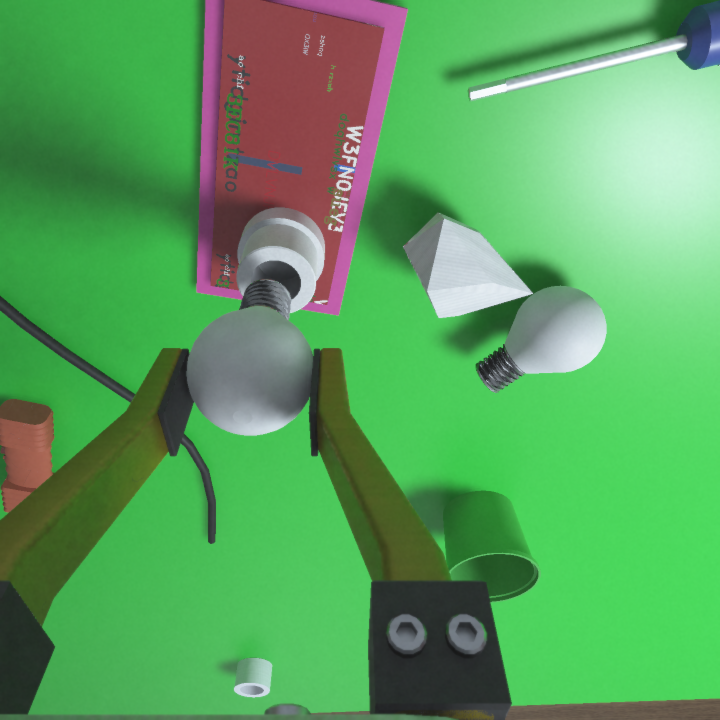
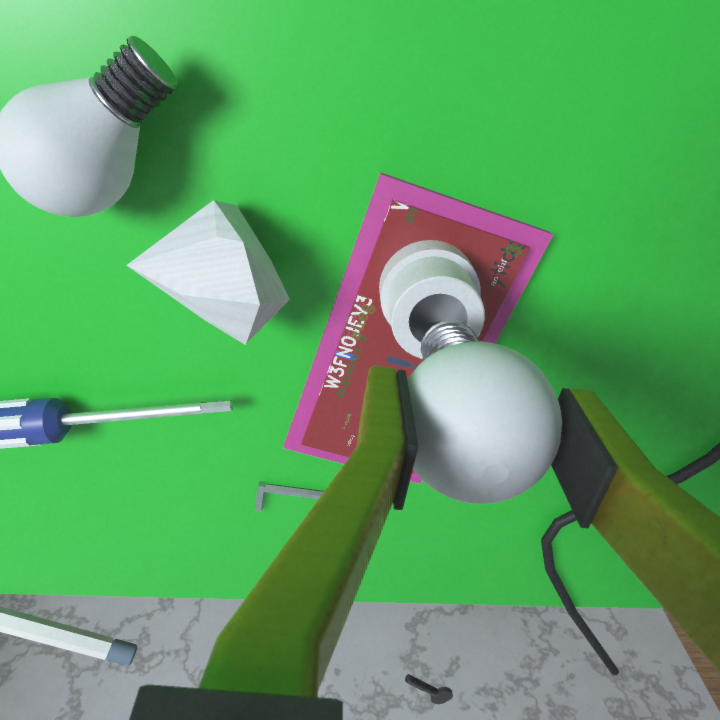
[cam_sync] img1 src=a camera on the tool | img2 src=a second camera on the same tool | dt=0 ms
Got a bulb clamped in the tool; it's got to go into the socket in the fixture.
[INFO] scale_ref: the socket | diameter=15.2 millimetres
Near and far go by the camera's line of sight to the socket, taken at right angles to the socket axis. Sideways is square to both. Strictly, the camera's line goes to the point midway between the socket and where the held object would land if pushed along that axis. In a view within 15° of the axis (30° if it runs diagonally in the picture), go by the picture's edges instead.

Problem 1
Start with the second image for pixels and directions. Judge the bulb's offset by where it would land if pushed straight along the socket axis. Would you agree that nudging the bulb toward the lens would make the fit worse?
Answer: No
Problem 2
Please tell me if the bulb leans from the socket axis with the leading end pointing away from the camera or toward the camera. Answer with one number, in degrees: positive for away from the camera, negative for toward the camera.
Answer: 1
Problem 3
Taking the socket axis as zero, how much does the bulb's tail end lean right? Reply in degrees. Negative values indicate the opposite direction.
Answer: 1
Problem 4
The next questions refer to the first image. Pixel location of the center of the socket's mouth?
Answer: (276, 282)
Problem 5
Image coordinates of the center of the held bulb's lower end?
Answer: (267, 298)
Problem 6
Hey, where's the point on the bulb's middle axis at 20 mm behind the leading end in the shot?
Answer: (258, 341)
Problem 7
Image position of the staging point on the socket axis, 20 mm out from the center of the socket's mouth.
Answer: (268, 320)
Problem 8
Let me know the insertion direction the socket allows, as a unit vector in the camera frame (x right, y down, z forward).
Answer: [0.00, -0.62, 0.79]
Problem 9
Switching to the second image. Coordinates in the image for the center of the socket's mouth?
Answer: (438, 320)
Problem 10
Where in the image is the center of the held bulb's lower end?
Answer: (448, 344)
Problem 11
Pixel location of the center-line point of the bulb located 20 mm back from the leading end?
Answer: (464, 388)
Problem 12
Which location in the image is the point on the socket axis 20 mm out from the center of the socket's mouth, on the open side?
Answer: (450, 359)
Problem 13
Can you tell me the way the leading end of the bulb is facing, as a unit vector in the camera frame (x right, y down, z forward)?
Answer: [0.00, -0.47, 0.88]
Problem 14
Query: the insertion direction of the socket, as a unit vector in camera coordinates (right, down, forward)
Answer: [0.00, -0.49, 0.87]
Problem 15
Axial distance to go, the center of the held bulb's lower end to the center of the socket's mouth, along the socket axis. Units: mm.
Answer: 10.6 mm
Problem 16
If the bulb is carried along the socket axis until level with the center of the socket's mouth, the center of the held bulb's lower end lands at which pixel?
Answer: (442, 325)
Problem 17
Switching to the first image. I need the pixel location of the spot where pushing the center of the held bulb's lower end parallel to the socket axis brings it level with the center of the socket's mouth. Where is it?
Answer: (271, 279)
